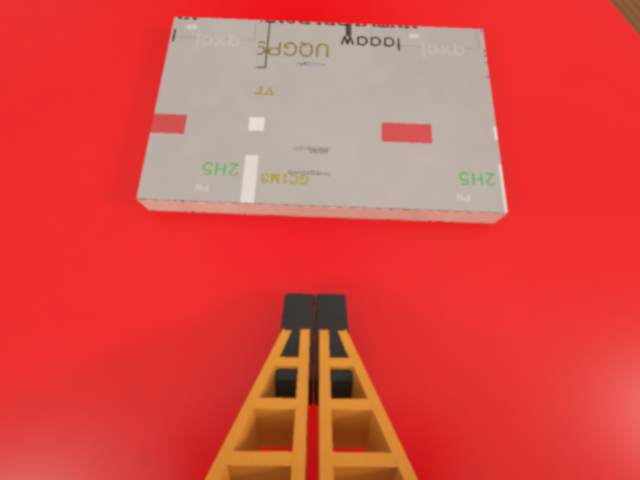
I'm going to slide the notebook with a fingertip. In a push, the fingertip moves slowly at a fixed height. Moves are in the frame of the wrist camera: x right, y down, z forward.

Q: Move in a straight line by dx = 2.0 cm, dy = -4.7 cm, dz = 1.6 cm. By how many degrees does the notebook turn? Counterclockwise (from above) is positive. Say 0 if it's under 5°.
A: 9
